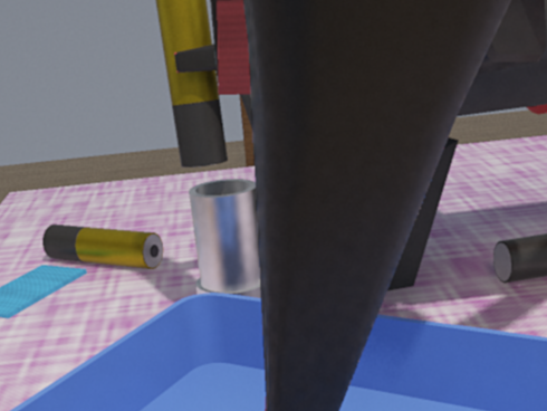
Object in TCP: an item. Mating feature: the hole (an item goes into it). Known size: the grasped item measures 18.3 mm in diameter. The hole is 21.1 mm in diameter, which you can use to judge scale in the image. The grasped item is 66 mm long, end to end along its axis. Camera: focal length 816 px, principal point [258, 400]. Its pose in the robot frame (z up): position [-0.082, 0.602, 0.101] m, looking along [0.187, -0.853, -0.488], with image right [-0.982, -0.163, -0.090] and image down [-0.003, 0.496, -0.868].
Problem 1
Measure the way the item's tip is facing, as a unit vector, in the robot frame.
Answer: [-0.06, 0.13, -0.99]

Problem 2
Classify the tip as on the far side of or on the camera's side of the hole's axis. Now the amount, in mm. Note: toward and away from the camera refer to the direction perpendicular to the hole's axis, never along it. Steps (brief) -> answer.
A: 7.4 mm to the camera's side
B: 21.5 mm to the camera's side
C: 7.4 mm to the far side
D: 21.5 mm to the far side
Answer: Tip at [204, 164], hole at [222, 187]
Gap along the axis ≈ 7.8 mm
Pushed straight in, it lands at [207, 184]
Its miss has a component of 4.9 px away from the camera
Scale that way ≈ 0.66 px/mm
Offset = 4.9 / 0.66 = 7.4 mm
Final answer: C

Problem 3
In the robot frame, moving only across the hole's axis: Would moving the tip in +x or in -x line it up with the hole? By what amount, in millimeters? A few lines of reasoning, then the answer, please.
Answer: Move right ≈ 5.8 mm, along [-0.97, -0.24, 0.00]
Move away from the camera ≈ -7.5 mm, along [0.24, -0.97, 0.00]
x: 5.8 × -0.97 + -7.5 × 0.24 = -7.4 mm
Final answer: -x, 7.4 mm

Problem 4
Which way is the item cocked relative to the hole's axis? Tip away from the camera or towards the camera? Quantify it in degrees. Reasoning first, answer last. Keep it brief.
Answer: If it were straight, the item would be seen about 77° from end-on
It's seen about 85° from end-on
Its tail end leans 85 - 77 = 8° away from the camera, so its tip points towards the camera
Final answer: Towards, 8 degrees

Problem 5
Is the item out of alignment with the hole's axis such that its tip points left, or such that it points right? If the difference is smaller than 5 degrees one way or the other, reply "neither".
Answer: neither

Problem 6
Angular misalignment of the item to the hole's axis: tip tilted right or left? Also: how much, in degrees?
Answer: Right, 1 degree

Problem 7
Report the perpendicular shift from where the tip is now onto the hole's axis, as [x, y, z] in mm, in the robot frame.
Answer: [-7.5, 5.9, 0.0]

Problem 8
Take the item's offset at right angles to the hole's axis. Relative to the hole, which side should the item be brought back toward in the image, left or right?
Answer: Right

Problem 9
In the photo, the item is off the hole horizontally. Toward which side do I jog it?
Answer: The right side

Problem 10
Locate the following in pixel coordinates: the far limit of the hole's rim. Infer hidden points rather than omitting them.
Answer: [221, 181]

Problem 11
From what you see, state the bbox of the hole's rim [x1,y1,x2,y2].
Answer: [195, 180, 249, 195]

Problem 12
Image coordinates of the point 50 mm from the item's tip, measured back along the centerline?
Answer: [184, 23]

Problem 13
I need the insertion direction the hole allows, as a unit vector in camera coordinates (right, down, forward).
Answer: [0.09, 0.87, 0.49]

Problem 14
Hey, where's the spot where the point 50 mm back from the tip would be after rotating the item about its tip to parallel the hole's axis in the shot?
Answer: [187, 22]

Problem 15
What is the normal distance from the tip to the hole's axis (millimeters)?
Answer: 9.5 mm
